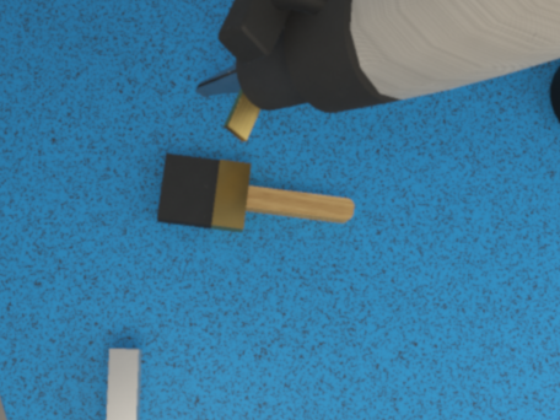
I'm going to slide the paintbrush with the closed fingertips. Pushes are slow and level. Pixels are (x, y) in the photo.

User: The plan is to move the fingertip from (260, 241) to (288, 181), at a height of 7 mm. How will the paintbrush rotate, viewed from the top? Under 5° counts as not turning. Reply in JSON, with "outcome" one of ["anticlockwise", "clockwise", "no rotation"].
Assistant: {"outcome": "anticlockwise"}
